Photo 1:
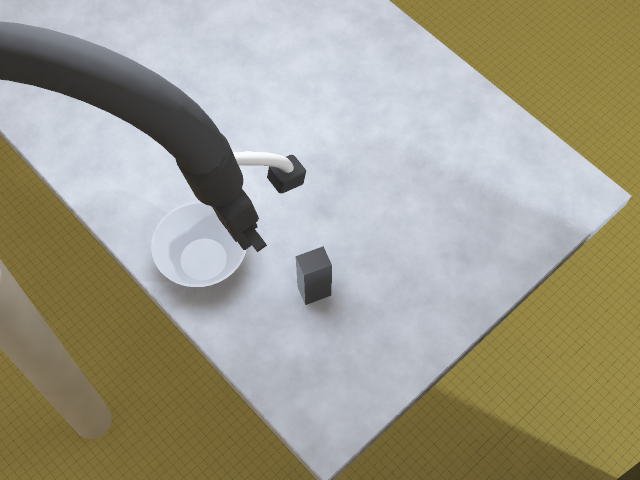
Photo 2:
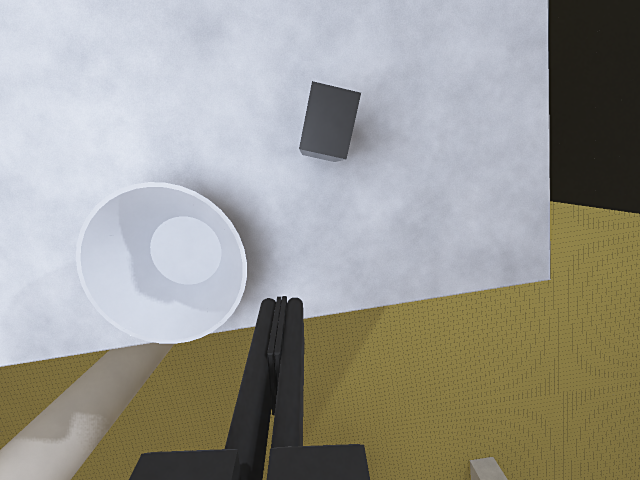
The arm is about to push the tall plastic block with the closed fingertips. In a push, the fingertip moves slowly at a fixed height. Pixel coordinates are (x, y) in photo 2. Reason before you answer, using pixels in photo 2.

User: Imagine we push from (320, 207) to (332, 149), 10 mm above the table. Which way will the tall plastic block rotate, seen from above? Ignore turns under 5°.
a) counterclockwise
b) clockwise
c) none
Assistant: Center of mass: (325, 130)
Looking along the push, its line passes 11 mm right of the center of mass.
Pushing on the right turns it counterclockwise.
Answer: a
